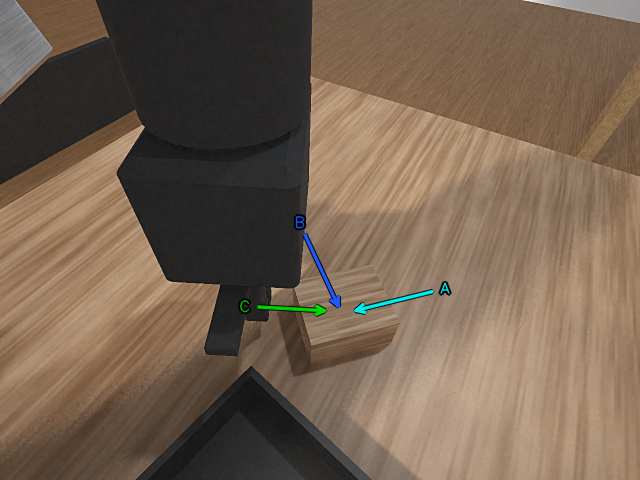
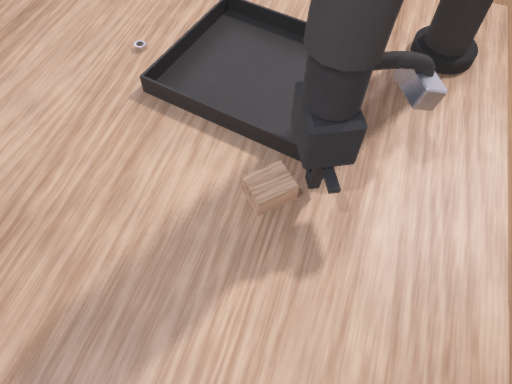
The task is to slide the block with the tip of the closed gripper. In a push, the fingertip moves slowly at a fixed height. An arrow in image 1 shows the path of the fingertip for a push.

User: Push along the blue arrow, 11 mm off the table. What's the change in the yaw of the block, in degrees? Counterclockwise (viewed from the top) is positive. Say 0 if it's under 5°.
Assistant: 0
